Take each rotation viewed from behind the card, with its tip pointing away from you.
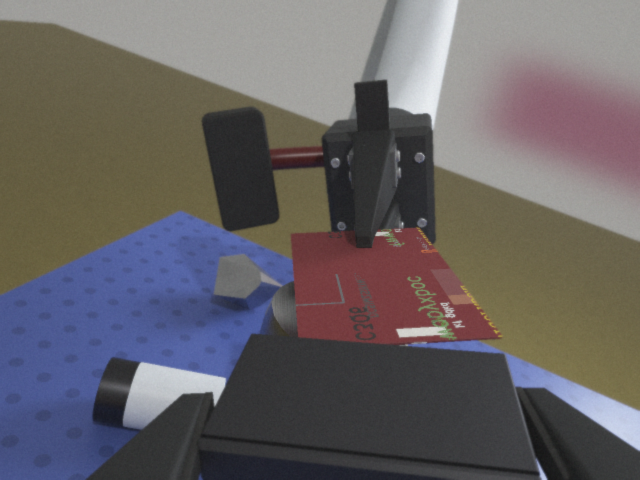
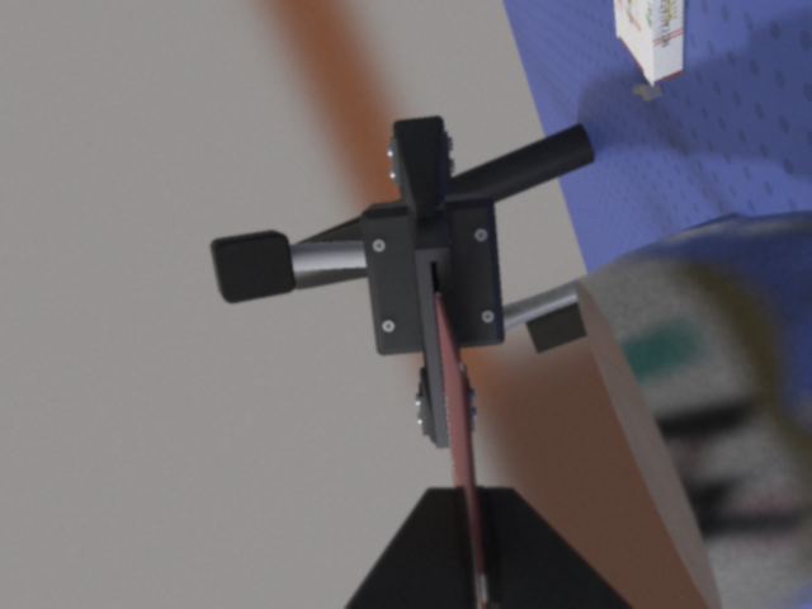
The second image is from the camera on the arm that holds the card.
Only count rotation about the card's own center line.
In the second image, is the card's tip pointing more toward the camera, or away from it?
Away

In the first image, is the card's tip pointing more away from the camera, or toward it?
Toward

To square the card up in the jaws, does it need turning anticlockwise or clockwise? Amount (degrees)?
Clockwise, 5°
